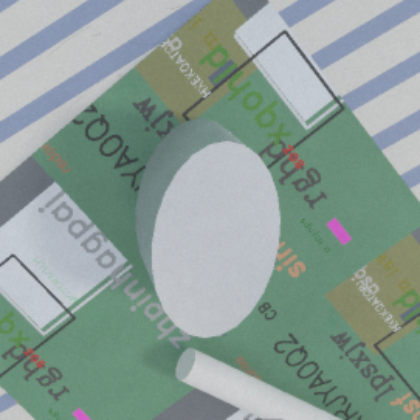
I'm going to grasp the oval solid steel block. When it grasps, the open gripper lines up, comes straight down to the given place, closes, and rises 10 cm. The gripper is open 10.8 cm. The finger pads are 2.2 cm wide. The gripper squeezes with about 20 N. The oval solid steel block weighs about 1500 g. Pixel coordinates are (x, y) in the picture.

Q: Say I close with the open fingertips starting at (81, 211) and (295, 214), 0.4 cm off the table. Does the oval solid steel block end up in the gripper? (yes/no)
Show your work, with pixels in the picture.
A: Way in: clear.
The fingers overlap it by 4.1 cm from their tips.
Width at the pads: 5.6 cm
Once gripped, the pads press on it head-on.
Weight: about 1500 g
Center of mass: (202, 225), 0.1 cm horizontally from the middle of where it's gripped
The pads can hold that.
Answer: yes
